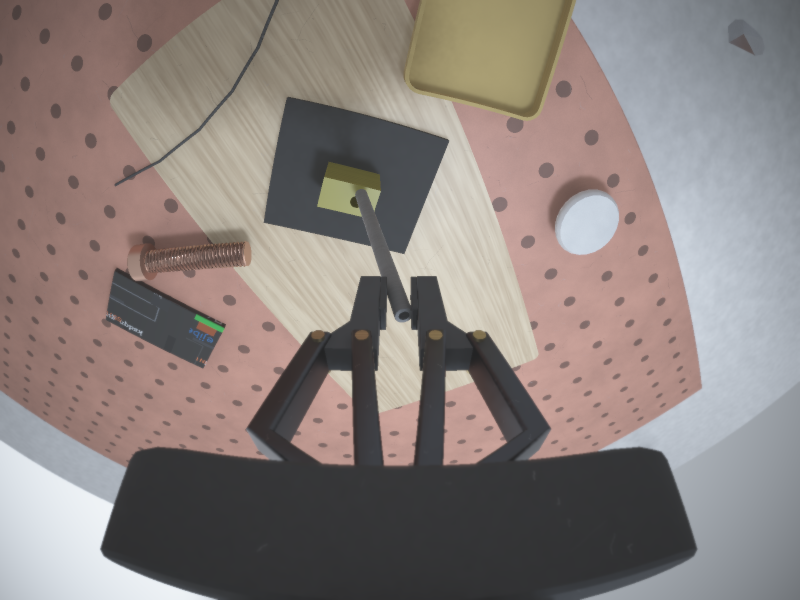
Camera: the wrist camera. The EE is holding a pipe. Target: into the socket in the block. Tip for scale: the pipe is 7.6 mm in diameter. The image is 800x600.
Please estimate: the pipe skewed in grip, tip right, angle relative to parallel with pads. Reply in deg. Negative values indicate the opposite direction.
-13
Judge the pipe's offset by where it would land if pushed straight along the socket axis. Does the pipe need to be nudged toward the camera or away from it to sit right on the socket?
Away from it
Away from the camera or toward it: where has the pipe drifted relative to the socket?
Toward it
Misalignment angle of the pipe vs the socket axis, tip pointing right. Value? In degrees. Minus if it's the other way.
-9
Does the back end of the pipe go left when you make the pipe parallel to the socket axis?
yes
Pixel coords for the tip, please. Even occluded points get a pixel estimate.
[361, 194]
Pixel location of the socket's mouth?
[356, 202]
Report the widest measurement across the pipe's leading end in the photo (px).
12 px
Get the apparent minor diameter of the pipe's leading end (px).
11 px
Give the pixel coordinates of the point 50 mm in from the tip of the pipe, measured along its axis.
[375, 234]
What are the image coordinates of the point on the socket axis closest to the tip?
[356, 203]
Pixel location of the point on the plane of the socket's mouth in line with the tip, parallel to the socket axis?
[361, 193]
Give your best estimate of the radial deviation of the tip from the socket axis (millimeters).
7.0 mm
